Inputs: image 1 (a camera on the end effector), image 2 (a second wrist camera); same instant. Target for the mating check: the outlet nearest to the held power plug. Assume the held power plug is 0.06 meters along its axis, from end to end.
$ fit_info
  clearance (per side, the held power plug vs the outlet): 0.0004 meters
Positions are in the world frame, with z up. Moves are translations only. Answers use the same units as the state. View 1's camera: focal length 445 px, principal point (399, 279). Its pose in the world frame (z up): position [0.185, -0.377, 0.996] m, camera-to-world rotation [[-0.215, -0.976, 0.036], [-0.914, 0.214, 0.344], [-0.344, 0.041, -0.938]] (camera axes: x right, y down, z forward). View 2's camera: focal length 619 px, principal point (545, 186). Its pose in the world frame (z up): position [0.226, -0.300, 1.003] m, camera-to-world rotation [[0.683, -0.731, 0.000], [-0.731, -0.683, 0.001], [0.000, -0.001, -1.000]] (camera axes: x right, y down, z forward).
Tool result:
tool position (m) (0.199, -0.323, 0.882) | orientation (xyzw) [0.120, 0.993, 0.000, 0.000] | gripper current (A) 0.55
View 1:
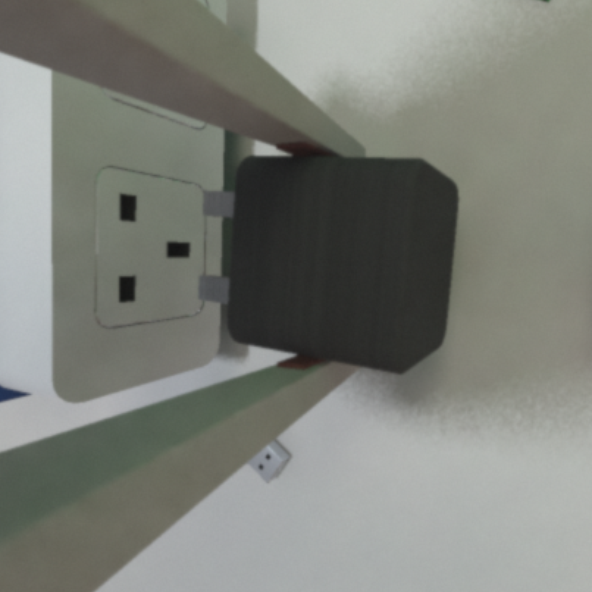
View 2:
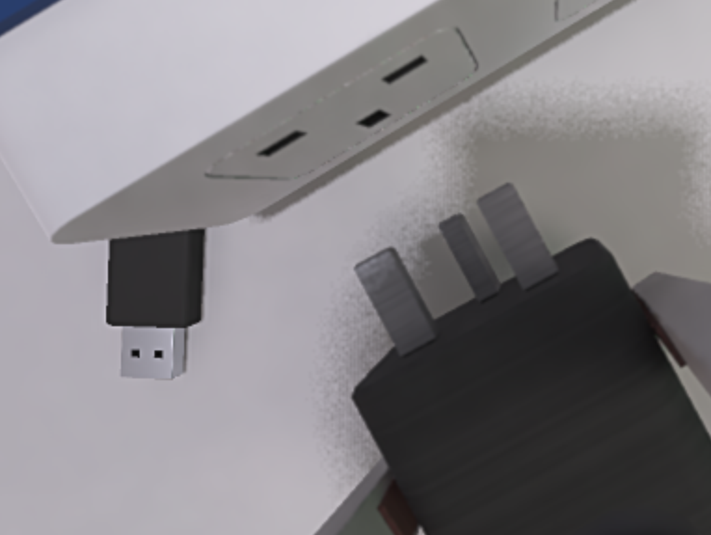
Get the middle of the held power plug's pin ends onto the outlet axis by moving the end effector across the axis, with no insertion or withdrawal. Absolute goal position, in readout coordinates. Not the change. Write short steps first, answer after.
Now at (0.199, -0.323, 0.882)
Move by (-0.002, 0.001, 0.005)
x: 0.199 - 0.002 = 0.197
y: -0.323 + 0.001 = -0.322
z: 0.882 + 0.005 = 0.887
So: (0.197, -0.322, 0.887)
